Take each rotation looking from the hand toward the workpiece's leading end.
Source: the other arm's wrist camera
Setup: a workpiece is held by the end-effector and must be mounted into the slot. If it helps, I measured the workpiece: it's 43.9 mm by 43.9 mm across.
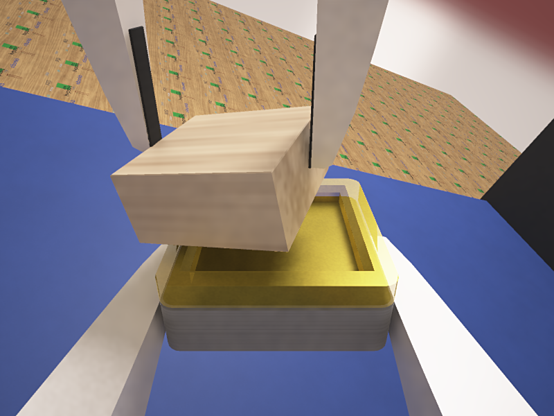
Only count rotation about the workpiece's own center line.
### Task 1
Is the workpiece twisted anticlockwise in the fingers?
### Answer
No
